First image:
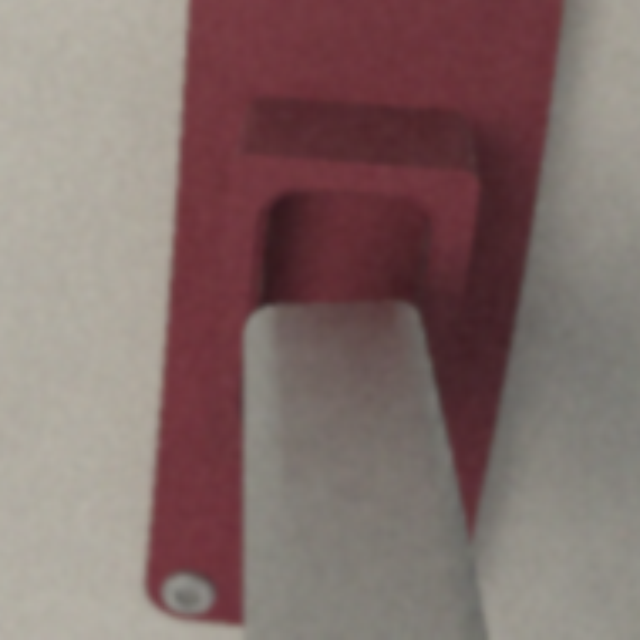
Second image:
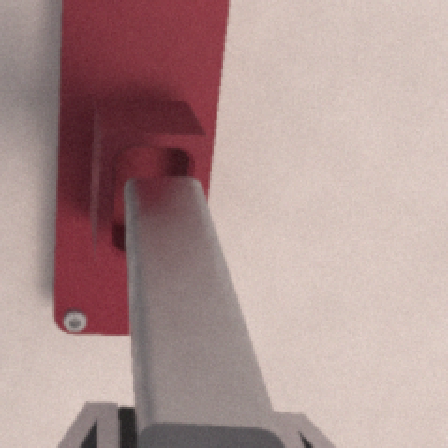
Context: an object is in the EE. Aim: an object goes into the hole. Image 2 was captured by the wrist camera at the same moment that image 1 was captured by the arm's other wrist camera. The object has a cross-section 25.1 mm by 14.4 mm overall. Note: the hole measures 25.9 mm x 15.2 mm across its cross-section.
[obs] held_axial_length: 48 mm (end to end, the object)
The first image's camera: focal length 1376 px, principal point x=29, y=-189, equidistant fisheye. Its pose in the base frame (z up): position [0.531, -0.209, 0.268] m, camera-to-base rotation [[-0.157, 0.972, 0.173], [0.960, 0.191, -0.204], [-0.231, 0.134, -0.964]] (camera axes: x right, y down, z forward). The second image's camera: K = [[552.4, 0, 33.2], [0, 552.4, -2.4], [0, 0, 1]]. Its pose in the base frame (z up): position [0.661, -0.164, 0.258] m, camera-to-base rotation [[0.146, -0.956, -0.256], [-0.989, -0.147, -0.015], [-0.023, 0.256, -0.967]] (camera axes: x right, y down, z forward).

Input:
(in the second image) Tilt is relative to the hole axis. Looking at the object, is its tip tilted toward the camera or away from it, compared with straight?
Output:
away
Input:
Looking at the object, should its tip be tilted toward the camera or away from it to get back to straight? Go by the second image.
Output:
toward
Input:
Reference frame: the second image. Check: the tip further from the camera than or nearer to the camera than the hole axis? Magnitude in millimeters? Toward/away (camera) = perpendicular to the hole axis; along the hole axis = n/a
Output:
2.2 mm nearer
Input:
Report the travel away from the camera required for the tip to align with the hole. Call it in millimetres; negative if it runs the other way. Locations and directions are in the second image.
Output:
2.2
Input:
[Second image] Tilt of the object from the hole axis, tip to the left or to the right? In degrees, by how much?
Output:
4.7° right
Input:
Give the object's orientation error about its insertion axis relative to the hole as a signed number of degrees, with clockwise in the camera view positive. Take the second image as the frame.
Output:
-5.2°
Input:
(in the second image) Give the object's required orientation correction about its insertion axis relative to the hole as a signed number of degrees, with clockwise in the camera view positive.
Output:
5.2°
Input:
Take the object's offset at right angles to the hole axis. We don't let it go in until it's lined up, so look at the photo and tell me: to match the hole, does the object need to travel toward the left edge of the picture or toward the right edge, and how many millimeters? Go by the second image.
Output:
Toward the left edge, 0.7 mm
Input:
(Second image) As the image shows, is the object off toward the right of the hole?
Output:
Yes
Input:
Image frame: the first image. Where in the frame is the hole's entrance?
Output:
x=337, y=326
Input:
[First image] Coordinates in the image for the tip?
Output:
x=329, y=426
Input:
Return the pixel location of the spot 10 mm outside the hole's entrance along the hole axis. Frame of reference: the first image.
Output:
x=333, y=381
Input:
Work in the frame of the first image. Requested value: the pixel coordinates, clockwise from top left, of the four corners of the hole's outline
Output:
x=268, y=193, x=436, y=206, x=399, y=446, x=243, y=432
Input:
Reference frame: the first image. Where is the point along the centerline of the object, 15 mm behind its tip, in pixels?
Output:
x=340, y=541
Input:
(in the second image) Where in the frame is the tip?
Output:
x=164, y=238
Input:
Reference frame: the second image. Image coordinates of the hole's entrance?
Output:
x=150, y=204
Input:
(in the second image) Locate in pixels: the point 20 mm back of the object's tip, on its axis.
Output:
x=177, y=318
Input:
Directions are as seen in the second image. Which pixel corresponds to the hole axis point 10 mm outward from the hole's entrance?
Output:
x=159, y=235
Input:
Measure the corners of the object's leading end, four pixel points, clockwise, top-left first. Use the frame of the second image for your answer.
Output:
x=123, y=176, x=202, y=176, x=204, y=297, x=128, y=295
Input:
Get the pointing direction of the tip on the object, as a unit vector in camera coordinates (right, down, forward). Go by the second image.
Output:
[0.13, -0.20, 0.97]
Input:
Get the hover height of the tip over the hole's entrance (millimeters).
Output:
13.7
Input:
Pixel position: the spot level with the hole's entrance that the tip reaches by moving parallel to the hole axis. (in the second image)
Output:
x=151, y=194
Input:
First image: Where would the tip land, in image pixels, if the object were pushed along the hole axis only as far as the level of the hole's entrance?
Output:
x=335, y=347
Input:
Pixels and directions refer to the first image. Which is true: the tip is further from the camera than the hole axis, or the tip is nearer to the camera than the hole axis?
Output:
further
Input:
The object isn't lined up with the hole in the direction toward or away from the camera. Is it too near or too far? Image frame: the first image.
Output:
Too far
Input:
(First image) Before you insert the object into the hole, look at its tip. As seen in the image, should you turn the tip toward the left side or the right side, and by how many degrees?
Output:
The right side, 5.9 degrees
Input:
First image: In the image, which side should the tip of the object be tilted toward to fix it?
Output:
Right
